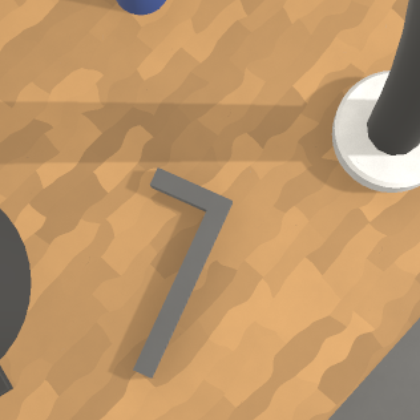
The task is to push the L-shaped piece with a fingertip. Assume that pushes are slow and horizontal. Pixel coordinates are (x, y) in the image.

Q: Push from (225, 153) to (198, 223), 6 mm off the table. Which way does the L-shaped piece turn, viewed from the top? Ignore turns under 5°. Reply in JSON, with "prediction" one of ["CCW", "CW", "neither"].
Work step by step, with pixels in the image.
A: In the image, it goes mostly down.
The center of mass is at (183, 261).
The push's line passes through the center of mass.
Pushing down, through the center of mass, slides it with almost no turn.
Answer: {"prediction": "neither"}
